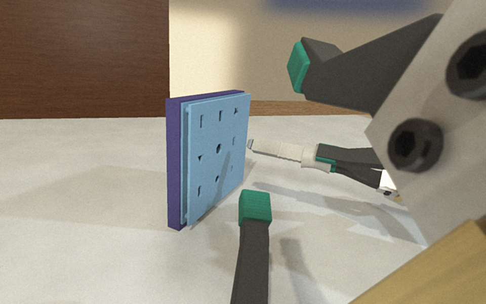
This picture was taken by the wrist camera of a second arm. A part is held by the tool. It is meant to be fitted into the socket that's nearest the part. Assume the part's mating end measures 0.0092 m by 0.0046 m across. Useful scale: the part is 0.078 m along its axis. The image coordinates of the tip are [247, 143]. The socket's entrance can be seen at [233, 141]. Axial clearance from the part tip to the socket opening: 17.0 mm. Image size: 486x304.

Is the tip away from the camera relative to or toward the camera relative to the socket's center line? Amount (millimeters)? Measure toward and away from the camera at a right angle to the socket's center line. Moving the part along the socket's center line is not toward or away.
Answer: Hard to tell from this view: probably between 10.0 mm toward and 1.0 mm away. A closer look or another angle would help.
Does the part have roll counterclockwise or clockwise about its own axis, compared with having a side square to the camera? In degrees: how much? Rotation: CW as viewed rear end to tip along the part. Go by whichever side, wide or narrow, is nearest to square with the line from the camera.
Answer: Unclear from this view: probably between 46° clockwise and 3° counterclockwise. A closer look or another angle would help.
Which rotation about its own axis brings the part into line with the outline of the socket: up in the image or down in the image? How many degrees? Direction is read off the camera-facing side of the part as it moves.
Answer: Hard to tell from this view: somewhere between 13° down and 61° down. A closer look or another angle would help.
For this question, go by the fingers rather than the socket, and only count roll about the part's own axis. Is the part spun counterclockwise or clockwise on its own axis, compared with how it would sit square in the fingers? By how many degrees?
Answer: Unclear from this view: probably between 9° clockwise and 40° counterclockwise. I'd look again from closer, or from another side.
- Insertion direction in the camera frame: [-0.90, -0.21, 0.38]
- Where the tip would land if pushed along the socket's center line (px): [232, 140]
